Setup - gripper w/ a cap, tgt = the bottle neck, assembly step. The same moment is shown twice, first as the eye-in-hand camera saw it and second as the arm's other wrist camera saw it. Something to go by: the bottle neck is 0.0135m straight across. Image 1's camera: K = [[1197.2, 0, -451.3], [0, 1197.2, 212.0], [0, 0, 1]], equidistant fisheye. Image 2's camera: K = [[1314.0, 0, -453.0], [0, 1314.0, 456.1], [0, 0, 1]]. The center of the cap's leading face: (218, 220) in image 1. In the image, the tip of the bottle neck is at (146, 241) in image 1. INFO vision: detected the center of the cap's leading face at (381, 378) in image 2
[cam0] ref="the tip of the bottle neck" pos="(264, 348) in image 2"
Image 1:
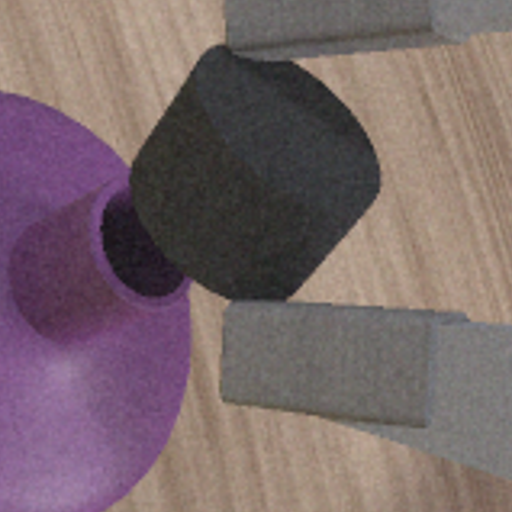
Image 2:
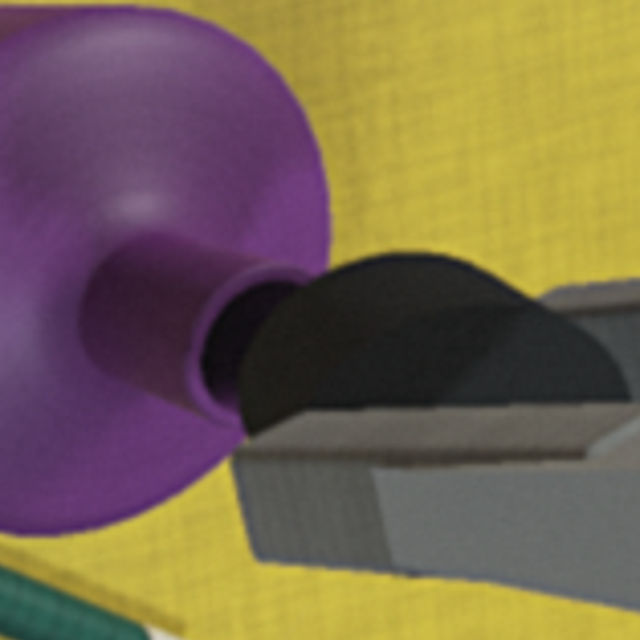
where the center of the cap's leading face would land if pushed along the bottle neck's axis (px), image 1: (149, 253)
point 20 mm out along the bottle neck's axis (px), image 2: (481, 423)
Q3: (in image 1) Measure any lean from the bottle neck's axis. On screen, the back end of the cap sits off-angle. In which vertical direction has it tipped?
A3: Up
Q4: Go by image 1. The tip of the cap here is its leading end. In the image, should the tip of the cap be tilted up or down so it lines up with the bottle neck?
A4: up
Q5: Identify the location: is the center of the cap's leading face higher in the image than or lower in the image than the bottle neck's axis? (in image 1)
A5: lower
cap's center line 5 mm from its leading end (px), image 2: (410, 405)
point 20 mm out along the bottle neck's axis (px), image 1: (288, 170)
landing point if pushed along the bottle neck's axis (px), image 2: (277, 343)
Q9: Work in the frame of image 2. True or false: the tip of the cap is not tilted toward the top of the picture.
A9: False
